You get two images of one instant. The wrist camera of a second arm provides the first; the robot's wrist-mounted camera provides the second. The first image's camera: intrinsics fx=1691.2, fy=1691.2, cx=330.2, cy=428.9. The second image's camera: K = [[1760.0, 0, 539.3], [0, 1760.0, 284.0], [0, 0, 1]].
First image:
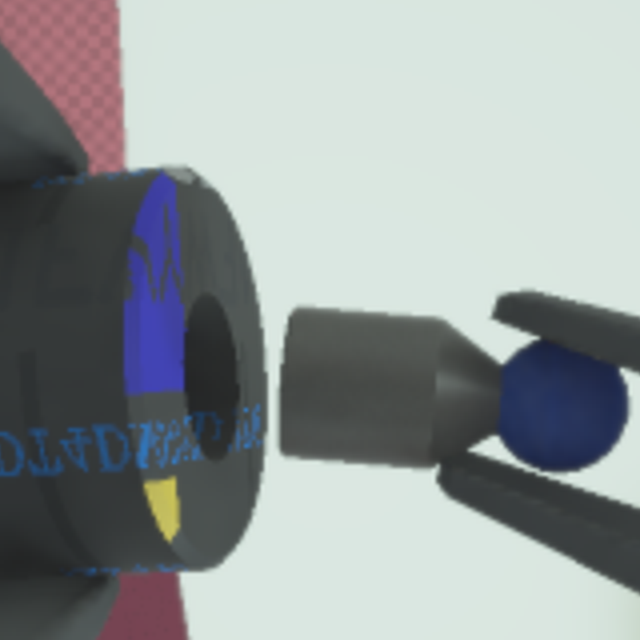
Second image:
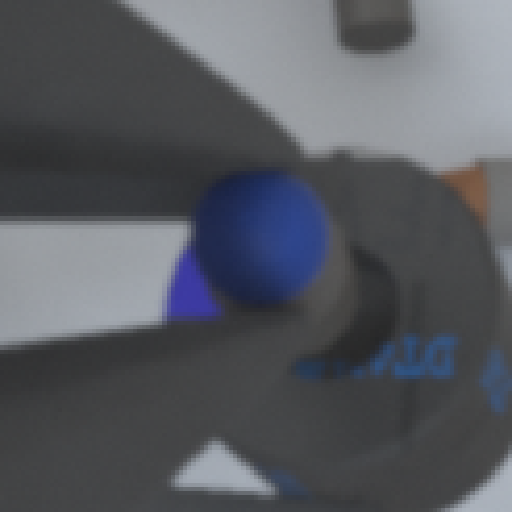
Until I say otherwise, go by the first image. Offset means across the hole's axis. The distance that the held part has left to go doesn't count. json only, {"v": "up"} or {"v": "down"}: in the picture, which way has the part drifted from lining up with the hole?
{"v": "down"}

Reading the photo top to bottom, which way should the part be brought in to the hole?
Toward the top

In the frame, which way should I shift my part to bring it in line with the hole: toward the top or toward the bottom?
top

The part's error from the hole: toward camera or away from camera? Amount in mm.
Toward camera, 2.0 mm.

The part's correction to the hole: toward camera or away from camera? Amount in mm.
Away from camera, 2.0 mm.

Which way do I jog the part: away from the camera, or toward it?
away

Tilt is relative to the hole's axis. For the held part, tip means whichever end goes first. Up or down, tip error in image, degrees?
Up 8°

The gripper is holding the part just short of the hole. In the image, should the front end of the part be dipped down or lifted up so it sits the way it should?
down

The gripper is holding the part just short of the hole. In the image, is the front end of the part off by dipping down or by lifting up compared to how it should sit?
up

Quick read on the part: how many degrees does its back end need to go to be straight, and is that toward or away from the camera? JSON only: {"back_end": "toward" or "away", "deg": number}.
{"back_end": "toward", "deg": 11}

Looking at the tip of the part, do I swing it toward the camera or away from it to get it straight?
Away

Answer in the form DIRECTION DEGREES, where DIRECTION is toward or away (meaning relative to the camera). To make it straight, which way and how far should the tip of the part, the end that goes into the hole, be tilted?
away 11
